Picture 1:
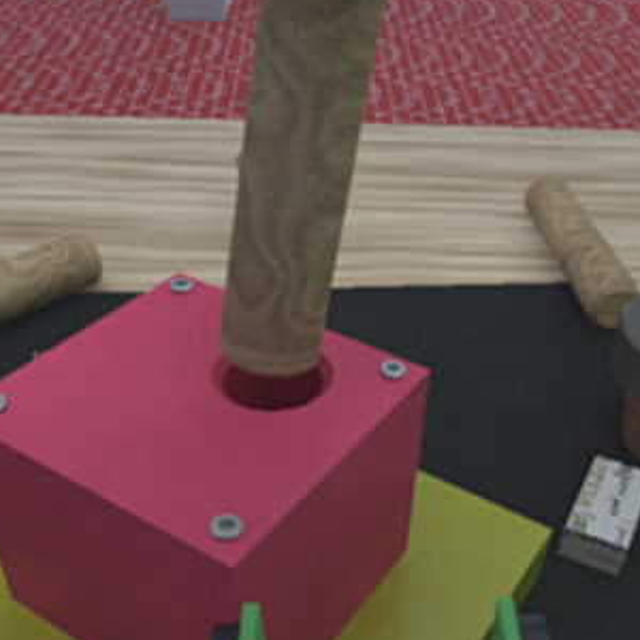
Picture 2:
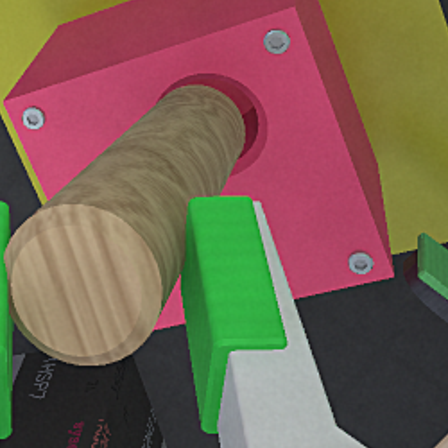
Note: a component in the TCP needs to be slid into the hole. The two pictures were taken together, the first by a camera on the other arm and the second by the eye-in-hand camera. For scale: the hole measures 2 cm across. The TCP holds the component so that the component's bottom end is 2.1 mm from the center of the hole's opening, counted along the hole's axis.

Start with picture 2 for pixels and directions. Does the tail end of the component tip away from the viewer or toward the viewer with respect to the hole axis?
Toward
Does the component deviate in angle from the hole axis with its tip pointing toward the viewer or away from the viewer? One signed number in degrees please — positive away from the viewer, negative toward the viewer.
12
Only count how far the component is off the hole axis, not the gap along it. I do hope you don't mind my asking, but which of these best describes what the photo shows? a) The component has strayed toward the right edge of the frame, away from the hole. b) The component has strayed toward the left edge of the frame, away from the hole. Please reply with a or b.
b
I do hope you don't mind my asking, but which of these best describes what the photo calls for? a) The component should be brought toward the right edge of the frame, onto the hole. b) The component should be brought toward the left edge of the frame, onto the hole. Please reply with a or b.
a
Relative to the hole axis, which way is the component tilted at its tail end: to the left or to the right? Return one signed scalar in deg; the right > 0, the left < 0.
-5
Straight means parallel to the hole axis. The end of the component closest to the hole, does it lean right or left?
It leans right.
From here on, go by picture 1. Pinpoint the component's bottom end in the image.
(267, 359)
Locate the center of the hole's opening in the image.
(272, 373)
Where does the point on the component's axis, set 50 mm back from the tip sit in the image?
(308, 90)
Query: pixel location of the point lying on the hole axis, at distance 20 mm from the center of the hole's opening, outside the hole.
(270, 283)
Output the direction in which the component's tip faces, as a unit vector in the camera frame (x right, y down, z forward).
[-0.18, 0.84, 0.51]
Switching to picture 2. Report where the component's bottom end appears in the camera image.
(198, 130)
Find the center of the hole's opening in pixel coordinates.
(209, 127)
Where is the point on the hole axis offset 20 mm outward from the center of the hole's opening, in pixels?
(199, 170)
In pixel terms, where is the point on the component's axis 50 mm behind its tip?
(151, 191)
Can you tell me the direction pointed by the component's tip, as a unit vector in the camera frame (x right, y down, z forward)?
[0.29, -0.12, 0.95]
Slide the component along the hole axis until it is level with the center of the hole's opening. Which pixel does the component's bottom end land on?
(199, 125)
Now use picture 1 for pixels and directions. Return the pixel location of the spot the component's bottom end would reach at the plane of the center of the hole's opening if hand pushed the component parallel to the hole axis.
(267, 367)
